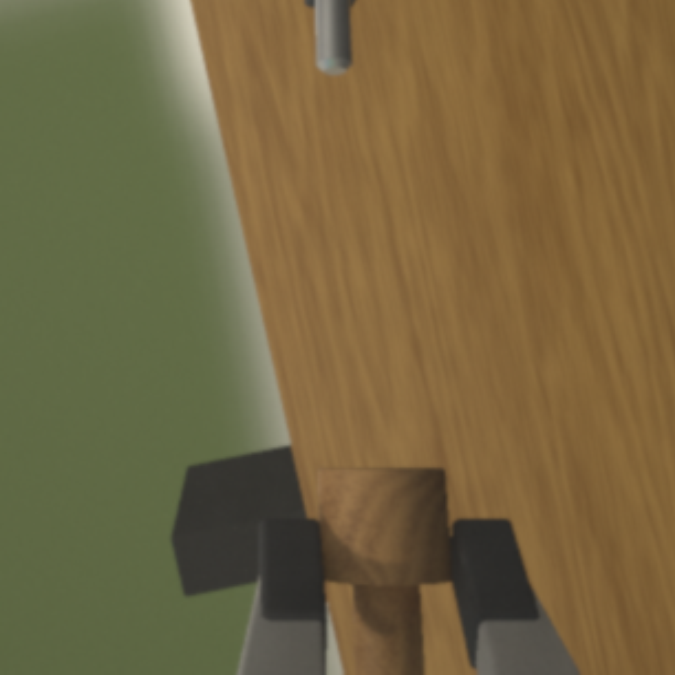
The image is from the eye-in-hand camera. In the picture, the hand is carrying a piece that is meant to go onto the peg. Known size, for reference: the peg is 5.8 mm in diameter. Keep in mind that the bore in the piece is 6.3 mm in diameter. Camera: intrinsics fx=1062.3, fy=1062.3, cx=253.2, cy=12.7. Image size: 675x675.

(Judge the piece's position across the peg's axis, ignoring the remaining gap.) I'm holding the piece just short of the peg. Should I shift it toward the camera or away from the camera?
I should shift it away from the camera.

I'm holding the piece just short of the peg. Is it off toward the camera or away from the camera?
It's off toward the camera.

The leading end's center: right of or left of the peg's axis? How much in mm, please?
4.6 mm right

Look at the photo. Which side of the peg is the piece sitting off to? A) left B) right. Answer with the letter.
B
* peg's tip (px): [334, 70]
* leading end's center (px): [381, 468]
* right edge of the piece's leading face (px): [445, 468]
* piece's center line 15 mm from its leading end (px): [386, 597]
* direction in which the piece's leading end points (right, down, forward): [0.00, -0.92, 0.40]
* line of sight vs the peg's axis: 70°
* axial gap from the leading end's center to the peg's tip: 58.8 mm
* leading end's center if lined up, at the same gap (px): [347, 468]
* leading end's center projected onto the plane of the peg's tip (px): [363, 53]
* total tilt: 0°
